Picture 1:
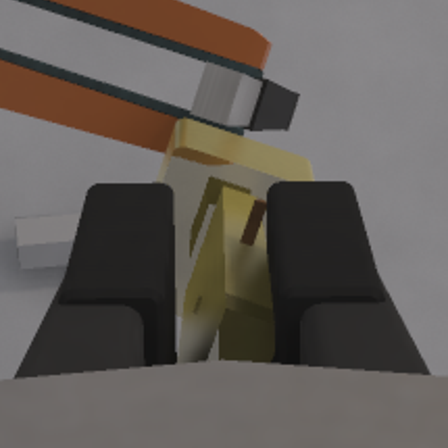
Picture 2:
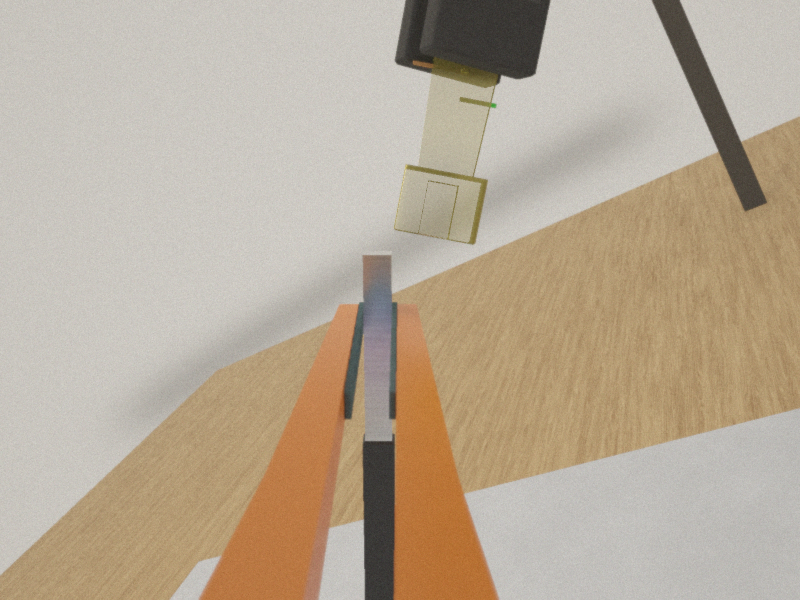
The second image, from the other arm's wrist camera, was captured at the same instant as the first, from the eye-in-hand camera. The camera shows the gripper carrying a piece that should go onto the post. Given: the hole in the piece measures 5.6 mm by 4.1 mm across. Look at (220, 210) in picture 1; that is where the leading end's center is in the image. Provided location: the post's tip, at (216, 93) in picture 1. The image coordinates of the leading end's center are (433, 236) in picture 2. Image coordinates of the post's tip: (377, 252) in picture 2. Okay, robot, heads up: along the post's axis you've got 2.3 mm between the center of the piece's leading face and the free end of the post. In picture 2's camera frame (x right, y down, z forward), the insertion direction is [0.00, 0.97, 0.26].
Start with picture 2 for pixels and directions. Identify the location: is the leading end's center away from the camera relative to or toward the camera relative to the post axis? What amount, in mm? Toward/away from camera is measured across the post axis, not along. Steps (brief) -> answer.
Leading end at (433, 236), post at (377, 252)
Gap along the axis ≈ 2.3 mm
Pushed straight on, it lands at (432, 248)
Its miss has a component of 4.2 px away from the camera
Scale that way ≈ 1.02 px/mm
Offset = 4.2 / 1.02 = 4.1 mm
Answer: Away, 4.1 mm
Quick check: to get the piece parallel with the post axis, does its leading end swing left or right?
Right
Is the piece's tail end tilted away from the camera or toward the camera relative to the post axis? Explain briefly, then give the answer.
If it were straight, the piece would be seen about 80° from end-on
It's seen about 89° from end-on
Its tail end leans 89 - 80 = 9° away from the camera, so its leading end points toward the camera
Answer: Away
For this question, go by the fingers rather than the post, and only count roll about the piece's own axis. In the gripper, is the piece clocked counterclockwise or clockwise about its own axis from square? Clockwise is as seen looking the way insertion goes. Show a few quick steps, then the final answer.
Across its leading end, its midline runs from (393, 229) to (472, 244)
Square in the fingers, that would run from (395, 229) to (468, 243)
So it's rolled about 19° clockwise
Answer: Clockwise
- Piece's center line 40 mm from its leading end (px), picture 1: (221, 353)
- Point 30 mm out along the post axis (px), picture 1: (187, 87)
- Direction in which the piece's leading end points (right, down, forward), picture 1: [0.01, -0.28, 0.96]
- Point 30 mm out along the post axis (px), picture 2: (376, 81)
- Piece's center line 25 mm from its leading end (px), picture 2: (458, 102)
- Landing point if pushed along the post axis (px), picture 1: (222, 209)
